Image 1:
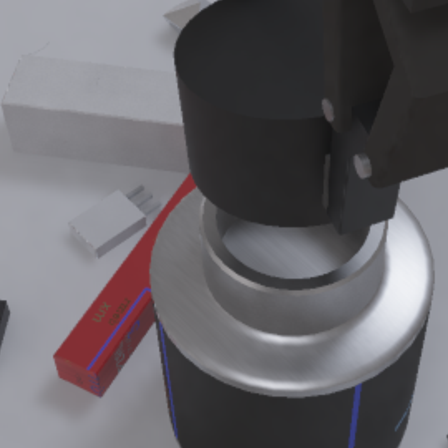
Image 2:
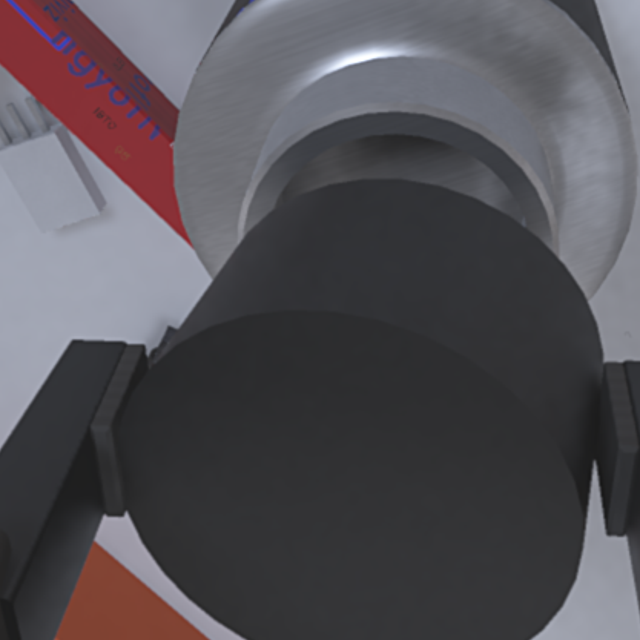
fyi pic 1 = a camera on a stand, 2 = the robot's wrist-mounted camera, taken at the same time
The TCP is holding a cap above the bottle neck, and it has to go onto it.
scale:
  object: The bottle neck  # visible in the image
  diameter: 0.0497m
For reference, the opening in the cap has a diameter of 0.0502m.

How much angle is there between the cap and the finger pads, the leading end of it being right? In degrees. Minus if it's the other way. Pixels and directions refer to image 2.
10
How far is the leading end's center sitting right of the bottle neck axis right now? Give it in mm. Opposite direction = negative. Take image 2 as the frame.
2
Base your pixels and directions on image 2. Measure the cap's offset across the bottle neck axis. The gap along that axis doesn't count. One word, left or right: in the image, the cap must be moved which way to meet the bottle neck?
left
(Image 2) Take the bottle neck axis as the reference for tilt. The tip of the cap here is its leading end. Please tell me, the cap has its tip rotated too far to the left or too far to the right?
Too far to the right.
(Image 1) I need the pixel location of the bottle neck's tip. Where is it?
(293, 214)
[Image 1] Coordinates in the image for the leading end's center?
(298, 152)
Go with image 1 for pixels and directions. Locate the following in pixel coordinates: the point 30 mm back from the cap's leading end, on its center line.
(292, 49)
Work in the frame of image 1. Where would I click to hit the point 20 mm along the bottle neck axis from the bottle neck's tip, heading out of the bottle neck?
(295, 165)
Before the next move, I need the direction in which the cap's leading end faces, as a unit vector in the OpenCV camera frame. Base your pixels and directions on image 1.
[0.04, 0.74, 0.67]
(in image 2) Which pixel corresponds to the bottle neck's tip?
(397, 257)
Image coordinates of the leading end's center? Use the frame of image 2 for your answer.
(403, 359)
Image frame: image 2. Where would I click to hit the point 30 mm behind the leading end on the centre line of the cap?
(345, 507)
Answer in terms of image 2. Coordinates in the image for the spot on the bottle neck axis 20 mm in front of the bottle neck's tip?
(390, 328)
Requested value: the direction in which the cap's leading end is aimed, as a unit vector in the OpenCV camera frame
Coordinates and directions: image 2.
[0.20, -0.52, 0.83]
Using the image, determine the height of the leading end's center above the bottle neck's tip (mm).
27 mm
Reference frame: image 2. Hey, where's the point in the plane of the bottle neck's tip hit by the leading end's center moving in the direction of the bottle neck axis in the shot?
(412, 258)
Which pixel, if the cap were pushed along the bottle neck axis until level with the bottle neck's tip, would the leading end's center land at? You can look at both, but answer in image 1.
(296, 220)
